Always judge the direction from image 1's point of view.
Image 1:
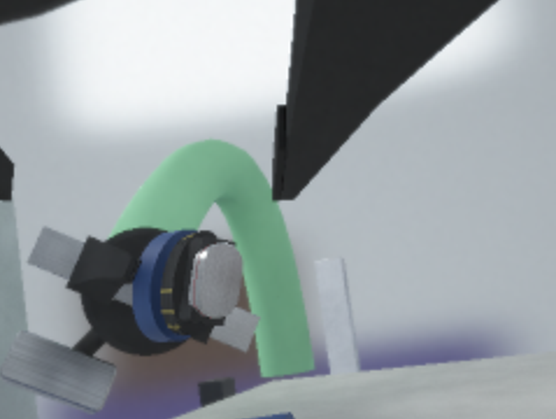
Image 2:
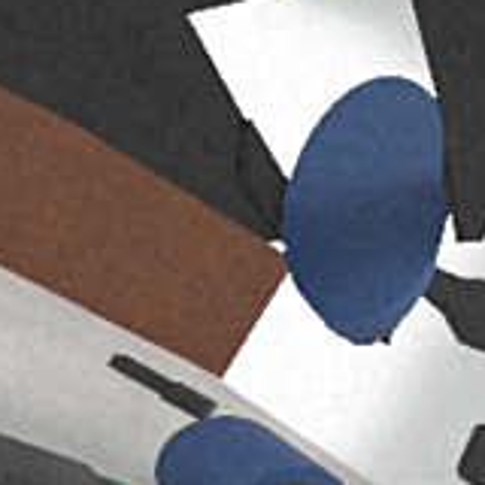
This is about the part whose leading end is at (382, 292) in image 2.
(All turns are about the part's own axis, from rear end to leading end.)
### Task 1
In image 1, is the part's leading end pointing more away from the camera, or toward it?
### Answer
toward
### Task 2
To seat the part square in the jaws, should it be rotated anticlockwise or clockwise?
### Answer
clockwise
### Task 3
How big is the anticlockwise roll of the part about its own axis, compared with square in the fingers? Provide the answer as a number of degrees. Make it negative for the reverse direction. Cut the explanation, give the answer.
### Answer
14
